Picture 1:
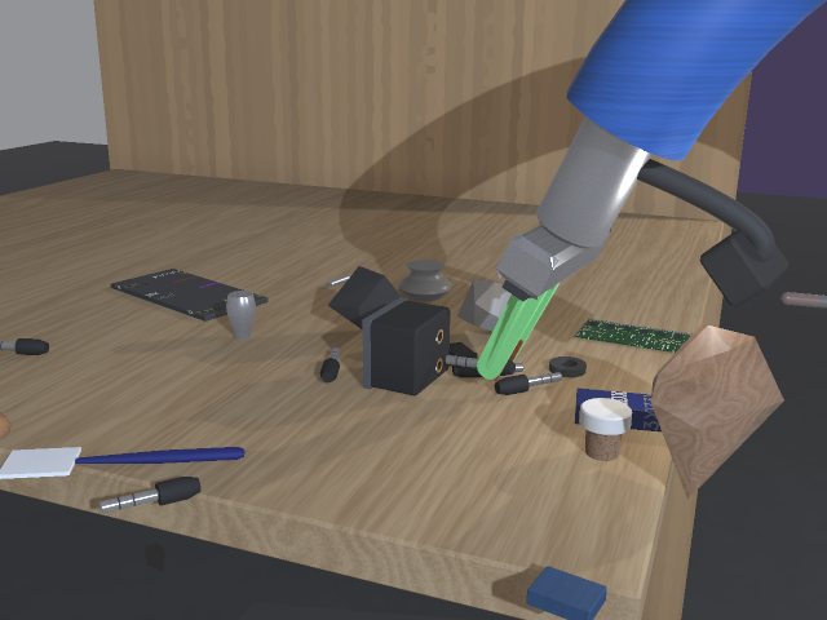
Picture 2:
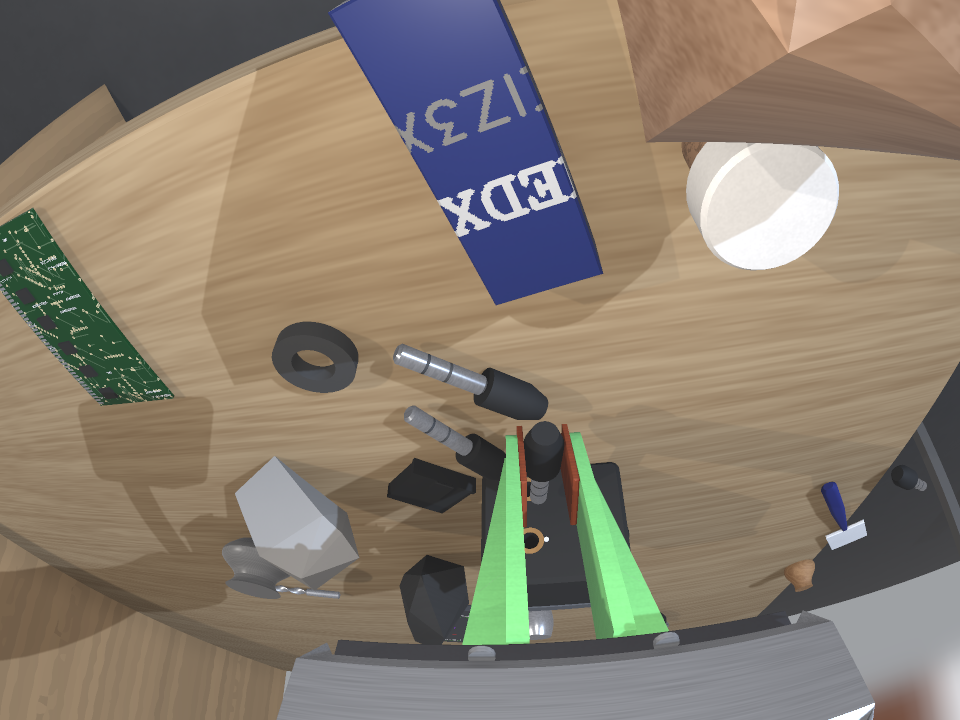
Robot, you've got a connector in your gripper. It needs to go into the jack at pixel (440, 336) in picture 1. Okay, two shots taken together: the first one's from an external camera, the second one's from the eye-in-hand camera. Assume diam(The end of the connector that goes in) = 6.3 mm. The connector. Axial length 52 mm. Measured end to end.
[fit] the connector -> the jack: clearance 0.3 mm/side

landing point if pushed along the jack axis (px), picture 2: (539, 505)
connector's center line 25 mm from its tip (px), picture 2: (541, 470)
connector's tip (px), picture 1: (446, 359)
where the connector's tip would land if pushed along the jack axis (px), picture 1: (437, 357)
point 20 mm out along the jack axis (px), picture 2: (526, 519)

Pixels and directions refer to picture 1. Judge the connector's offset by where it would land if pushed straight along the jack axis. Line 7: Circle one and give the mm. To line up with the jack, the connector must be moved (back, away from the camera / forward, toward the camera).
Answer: Forward, toward the camera, 1.9 mm

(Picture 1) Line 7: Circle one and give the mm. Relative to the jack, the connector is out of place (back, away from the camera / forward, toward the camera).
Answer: Back, away from the camera, 1.9 mm
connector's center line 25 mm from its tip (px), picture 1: (477, 363)

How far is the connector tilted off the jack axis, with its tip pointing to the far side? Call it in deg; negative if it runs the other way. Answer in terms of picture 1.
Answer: 7

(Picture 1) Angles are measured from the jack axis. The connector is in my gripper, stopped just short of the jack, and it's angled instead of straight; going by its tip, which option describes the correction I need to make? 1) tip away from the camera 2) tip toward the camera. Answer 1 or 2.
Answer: 2
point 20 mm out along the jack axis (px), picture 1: (465, 341)
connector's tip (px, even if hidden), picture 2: (538, 497)
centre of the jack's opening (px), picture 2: (529, 540)

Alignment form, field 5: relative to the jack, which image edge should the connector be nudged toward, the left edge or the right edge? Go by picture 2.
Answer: Left edge

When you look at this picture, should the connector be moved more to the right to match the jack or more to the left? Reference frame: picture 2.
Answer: left
